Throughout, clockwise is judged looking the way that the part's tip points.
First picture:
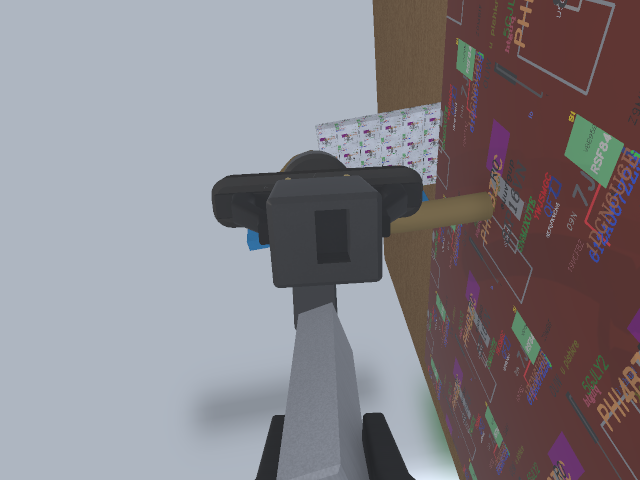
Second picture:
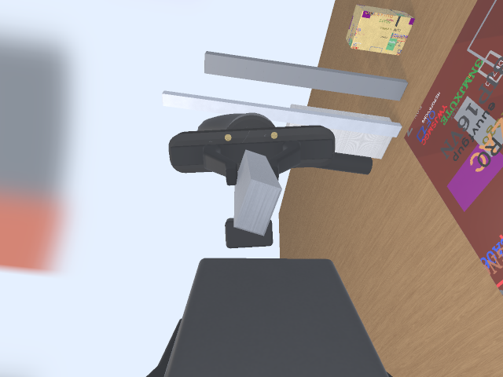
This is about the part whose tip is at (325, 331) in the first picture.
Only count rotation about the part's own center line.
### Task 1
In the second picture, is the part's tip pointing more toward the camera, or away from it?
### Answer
Toward
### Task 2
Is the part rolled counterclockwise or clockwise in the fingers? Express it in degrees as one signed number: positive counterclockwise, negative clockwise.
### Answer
22
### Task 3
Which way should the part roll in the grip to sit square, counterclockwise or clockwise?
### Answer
Clockwise
